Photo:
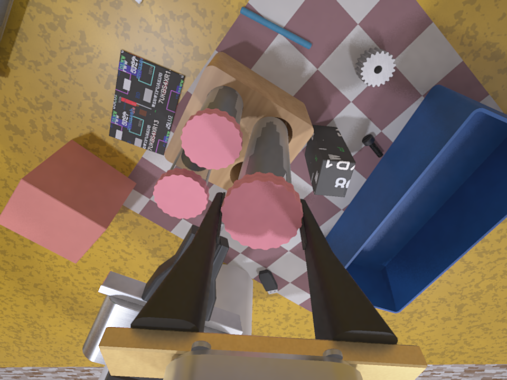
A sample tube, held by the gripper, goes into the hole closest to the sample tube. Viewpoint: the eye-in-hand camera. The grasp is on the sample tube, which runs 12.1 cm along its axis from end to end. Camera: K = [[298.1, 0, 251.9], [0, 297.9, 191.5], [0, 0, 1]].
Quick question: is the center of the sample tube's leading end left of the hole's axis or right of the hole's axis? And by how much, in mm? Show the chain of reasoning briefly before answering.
Tip at (269, 134), hole at (274, 134)
Gap along the axis ≈ 2.8 mm
Pushed straight in, it lands at (269, 132)
Its miss has a component of 4.9 px left
Scale that way ≈ 1.26 px/mm
Offset = 4.9 / 1.26 = 3.9 mm
Final answer: 3.9 mm left
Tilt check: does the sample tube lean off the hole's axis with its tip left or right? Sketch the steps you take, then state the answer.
Tip at (269, 134)
50 mm back along its center line: (267, 157)
If it were straight, that would be at (270, 165)
The difference has a component of 3.0 px left
At about 1.56 px/mm, that's 3.0 / 1.56 = 1.9 mm
Its tail end leans asin(1.9 / 50) = 2° that way, so its tip points right
Final answer: Right
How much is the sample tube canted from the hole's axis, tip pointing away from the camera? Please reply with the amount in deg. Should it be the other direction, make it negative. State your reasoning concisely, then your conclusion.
If it were straight, the sample tube would be seen about 23° from end-on
It's seen about 17° from end-on
Its tail end leans 23 - 17 = 6° towards the camera, so its tip points away from the camera
Final answer: 6
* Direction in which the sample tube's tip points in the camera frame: [0.08, -0.46, 0.88]
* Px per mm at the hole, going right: 1.3
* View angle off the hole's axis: 23°
